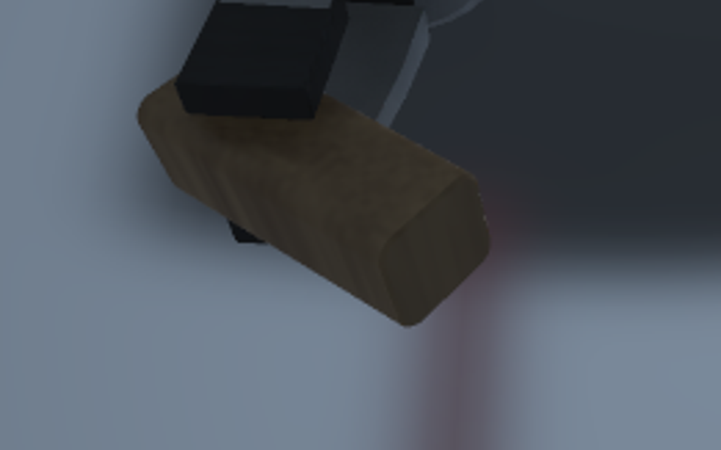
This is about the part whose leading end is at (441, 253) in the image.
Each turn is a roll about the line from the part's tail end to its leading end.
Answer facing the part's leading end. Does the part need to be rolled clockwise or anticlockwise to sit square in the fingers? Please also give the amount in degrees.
5° clockwise
